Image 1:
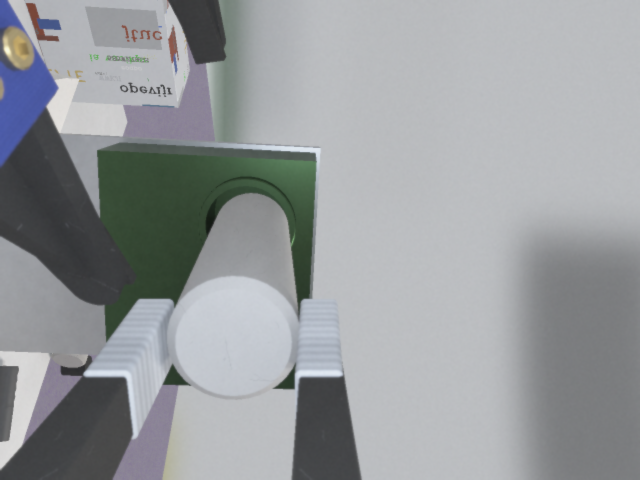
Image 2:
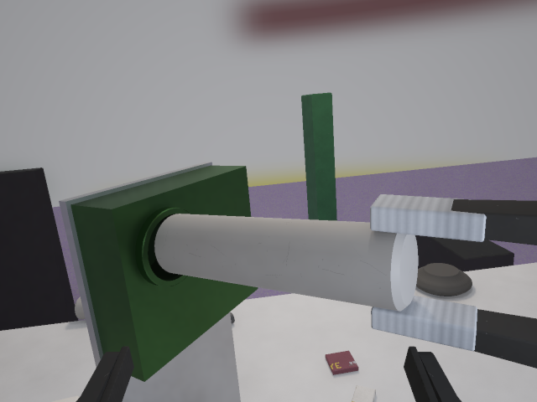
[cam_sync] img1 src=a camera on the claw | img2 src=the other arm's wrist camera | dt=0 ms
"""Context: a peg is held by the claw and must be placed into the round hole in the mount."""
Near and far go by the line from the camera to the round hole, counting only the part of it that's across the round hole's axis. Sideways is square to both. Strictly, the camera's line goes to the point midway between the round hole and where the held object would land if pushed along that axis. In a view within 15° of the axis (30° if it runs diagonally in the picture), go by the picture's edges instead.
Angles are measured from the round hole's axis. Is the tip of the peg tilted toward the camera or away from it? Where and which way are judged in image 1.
away

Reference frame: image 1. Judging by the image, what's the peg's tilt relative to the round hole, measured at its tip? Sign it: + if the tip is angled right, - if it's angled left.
-2°

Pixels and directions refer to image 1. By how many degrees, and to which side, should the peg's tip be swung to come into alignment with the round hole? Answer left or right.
2 degrees, right

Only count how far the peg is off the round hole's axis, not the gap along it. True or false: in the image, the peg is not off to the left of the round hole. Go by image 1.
True

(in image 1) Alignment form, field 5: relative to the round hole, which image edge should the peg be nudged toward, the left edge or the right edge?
Left edge

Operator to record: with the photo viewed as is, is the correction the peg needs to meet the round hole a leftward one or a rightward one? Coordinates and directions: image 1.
Leftward
